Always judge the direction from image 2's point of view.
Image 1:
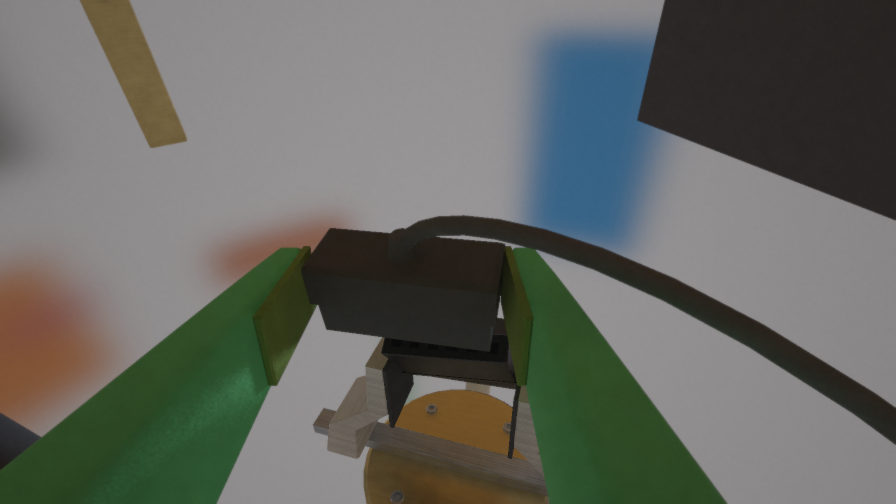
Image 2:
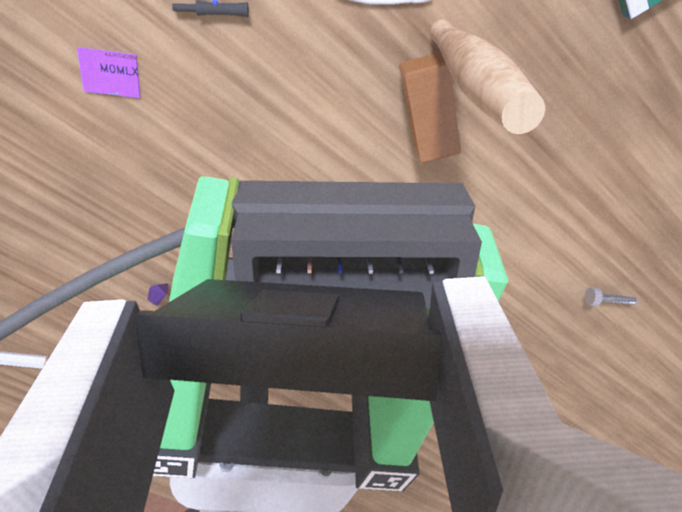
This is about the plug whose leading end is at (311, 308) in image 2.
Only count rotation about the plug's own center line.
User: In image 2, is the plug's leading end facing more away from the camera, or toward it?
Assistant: Away
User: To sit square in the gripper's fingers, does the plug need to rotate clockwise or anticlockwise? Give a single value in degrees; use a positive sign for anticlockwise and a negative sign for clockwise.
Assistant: 6
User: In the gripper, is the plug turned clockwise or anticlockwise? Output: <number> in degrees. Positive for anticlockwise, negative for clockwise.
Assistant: -6
